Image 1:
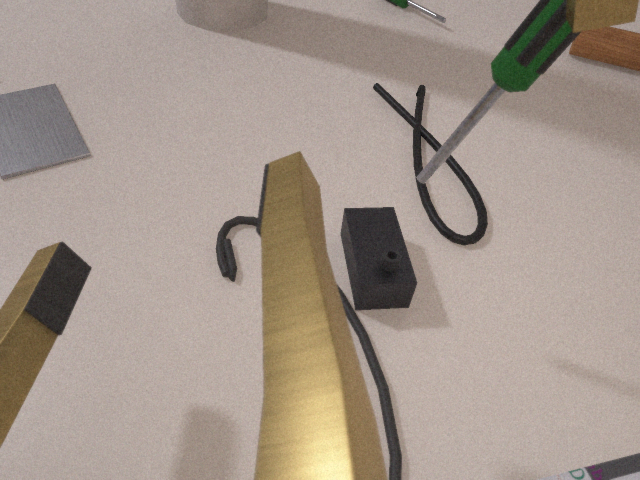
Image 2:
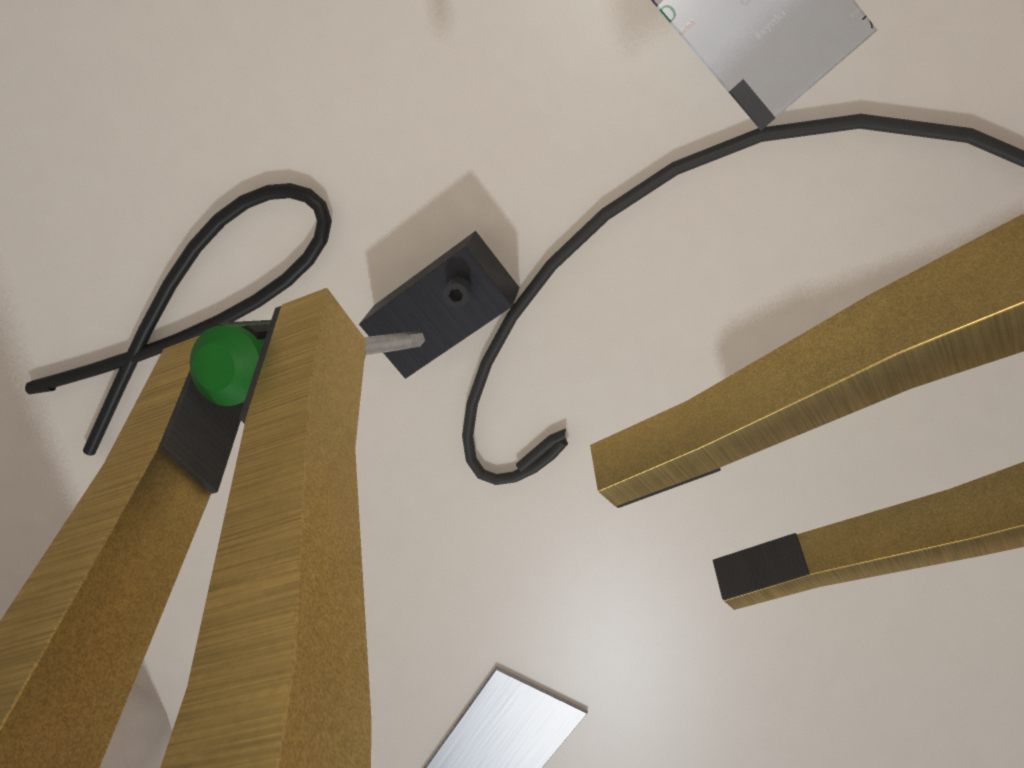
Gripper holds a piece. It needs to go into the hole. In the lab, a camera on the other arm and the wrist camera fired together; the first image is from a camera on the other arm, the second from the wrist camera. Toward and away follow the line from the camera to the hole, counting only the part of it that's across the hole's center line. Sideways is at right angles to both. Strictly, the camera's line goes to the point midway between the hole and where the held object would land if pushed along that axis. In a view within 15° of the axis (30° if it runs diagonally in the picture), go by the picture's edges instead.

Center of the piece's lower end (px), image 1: (421, 180)
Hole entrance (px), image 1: (392, 255)
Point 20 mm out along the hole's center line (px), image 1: (400, 223)
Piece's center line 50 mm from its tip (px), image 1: (511, 73)
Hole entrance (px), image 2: (455, 295)
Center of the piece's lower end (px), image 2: (418, 338)
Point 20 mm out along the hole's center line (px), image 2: (443, 318)
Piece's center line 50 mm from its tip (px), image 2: (335, 350)
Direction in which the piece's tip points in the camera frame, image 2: [0.26, -0.10, 0.96]
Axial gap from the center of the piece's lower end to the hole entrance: 43.2 mm
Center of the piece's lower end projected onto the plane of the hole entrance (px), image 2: (449, 287)
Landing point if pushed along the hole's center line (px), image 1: (399, 255)
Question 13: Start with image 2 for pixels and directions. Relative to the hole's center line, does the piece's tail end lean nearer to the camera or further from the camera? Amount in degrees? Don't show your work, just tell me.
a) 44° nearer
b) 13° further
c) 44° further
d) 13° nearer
d
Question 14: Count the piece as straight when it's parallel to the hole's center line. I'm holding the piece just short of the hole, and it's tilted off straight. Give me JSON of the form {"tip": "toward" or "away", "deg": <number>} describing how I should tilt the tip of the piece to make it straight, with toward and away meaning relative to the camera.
{"tip": "toward", "deg": 13}
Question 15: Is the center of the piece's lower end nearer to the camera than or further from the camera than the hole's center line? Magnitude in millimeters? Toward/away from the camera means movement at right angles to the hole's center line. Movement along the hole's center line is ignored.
Nearer, 1.4 mm
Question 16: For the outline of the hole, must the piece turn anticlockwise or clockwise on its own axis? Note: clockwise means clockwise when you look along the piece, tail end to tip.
Anticlockwise
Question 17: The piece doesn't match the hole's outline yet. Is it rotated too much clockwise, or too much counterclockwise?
It's rotated too much clockwise.
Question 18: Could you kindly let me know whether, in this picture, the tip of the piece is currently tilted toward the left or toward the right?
The tip is tilted toward the right.
